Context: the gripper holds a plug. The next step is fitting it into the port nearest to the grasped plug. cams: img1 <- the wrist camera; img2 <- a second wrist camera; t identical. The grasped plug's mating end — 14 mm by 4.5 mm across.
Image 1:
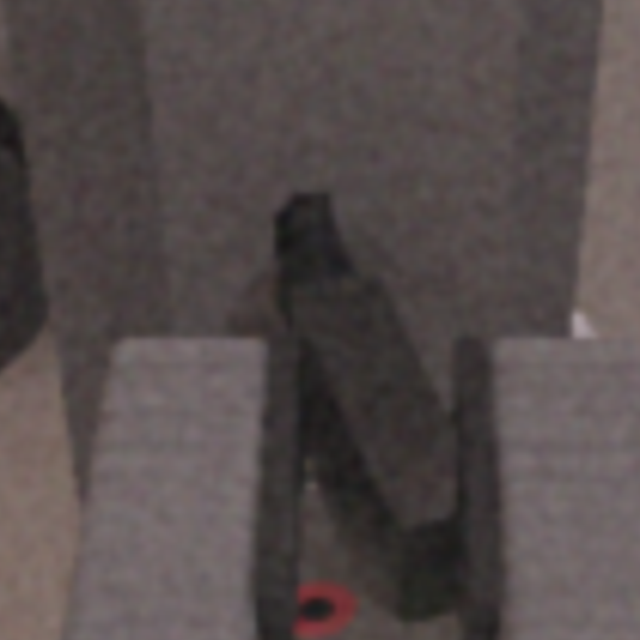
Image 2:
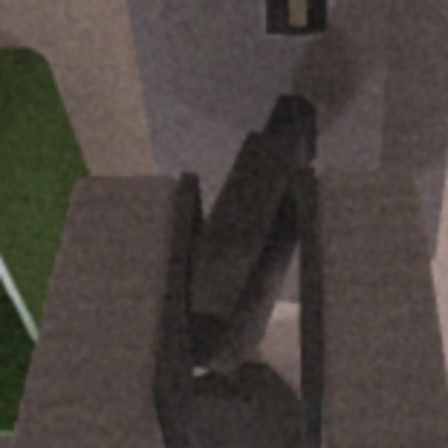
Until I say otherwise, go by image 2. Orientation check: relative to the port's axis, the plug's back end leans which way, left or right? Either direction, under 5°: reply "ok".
left

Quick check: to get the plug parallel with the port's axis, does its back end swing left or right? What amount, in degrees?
right, 9.3°

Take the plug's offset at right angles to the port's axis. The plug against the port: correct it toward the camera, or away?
away

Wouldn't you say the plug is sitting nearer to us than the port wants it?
Yes

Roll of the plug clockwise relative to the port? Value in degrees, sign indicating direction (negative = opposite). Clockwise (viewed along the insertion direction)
0.0
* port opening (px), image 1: (305, 262)
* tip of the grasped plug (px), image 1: (308, 290)
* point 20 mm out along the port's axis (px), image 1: (331, 413)
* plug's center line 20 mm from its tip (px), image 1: (375, 443)
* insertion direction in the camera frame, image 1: [-0.13, -0.67, 0.73]
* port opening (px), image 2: (299, 132)
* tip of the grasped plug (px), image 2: (296, 131)
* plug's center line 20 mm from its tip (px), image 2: (251, 242)
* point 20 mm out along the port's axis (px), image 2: (279, 247)
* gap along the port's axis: 1.6 mm
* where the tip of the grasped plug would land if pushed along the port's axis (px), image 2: (298, 123)
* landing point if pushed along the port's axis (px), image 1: (306, 279)

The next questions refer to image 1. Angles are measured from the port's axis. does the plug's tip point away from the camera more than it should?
no

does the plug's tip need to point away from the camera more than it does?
yes
